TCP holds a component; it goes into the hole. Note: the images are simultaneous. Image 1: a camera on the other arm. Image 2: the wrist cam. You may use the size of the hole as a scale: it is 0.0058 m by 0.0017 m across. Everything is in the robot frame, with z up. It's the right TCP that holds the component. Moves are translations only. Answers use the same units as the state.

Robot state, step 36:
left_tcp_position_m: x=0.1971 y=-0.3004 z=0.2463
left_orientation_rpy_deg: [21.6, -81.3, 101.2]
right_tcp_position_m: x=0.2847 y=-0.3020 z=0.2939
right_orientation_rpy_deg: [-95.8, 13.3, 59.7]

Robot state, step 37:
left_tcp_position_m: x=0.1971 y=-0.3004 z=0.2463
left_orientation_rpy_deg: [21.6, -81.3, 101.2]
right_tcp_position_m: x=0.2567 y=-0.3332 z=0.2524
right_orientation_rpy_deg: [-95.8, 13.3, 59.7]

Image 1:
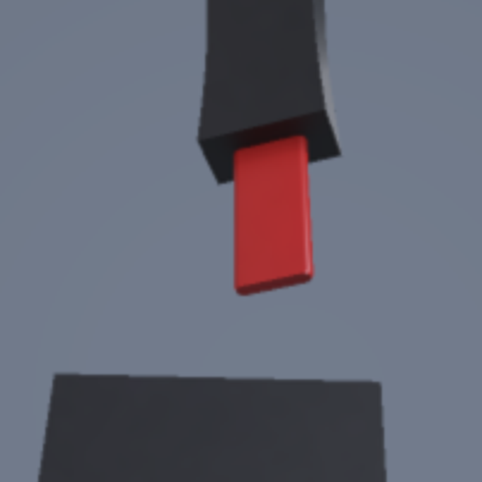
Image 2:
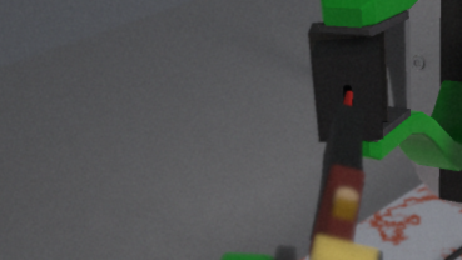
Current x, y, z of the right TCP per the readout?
x=0.2567 y=-0.3332 z=0.2524
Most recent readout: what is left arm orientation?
[21.6, -81.3, 101.2]
